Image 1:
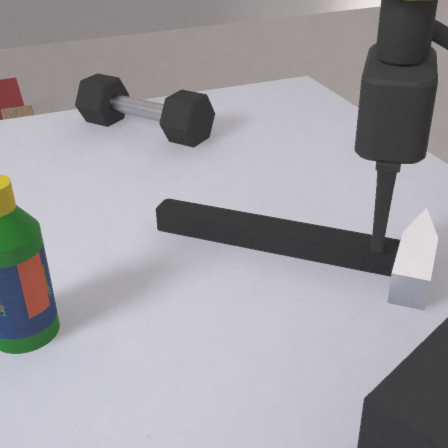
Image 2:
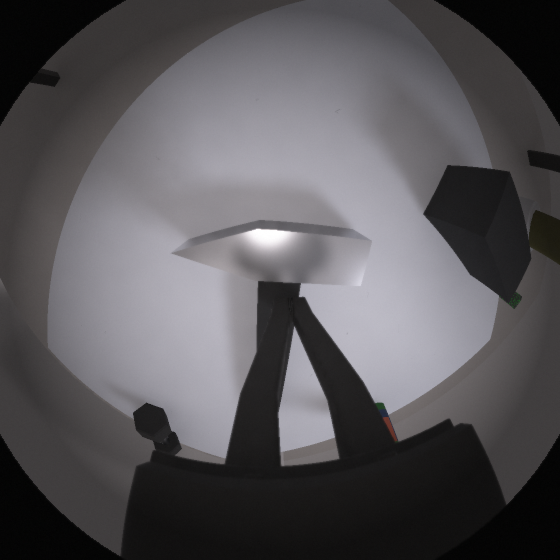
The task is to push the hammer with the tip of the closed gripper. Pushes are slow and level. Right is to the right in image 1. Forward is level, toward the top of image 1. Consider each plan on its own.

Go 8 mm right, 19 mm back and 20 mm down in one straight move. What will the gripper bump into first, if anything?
The hammer

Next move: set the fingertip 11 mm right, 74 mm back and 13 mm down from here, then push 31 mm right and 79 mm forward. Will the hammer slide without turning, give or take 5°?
No

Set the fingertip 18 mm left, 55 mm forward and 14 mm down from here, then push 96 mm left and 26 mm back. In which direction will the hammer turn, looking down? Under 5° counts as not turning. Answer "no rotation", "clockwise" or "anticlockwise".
anticlockwise

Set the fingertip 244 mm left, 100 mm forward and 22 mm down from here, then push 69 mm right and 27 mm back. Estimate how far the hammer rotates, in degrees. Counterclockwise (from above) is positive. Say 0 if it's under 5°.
0

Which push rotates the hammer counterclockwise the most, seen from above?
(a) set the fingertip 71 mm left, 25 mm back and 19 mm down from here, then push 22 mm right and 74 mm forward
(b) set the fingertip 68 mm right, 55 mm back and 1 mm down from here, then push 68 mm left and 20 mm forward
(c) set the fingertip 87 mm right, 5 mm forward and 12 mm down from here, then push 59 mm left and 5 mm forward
(c)
